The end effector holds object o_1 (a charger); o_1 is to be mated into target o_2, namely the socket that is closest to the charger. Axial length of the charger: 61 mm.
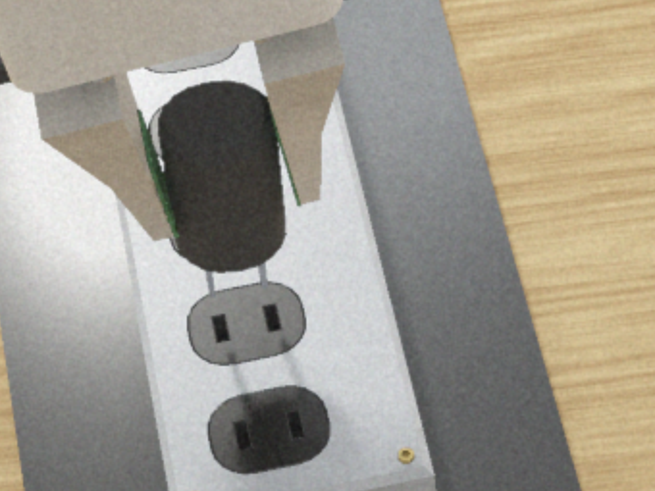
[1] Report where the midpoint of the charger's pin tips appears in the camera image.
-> [237, 283]
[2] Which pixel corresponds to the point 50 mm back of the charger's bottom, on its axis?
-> [220, 148]
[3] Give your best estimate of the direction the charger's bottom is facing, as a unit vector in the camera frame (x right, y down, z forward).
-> [-0.01, 0.58, 0.82]
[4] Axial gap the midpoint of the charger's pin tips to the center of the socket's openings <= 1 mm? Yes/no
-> no
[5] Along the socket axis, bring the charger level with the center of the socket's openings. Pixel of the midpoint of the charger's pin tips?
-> [242, 312]
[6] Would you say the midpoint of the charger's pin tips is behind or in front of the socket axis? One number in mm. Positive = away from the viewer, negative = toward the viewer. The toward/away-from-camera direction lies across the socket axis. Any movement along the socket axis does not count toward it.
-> 3
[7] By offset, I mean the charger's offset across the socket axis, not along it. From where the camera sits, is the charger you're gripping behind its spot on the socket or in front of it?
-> Behind
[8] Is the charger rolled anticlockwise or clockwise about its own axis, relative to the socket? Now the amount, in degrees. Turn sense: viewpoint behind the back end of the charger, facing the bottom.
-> anticlockwise, 0.1°
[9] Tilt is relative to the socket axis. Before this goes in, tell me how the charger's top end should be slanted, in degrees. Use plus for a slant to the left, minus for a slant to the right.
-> +2.5°
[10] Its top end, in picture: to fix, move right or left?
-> left
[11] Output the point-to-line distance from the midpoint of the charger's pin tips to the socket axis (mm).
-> 4 mm
